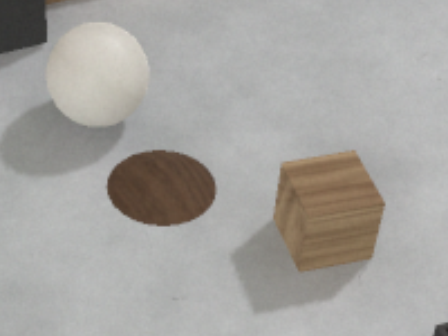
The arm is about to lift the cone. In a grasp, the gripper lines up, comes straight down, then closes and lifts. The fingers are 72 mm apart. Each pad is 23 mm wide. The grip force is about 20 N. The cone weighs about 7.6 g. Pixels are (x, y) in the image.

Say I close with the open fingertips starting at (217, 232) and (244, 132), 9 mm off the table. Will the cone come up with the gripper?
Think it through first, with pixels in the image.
Way in: clear.
Between the pads: nothing. They close 6 mm short of it.
Answer: No.
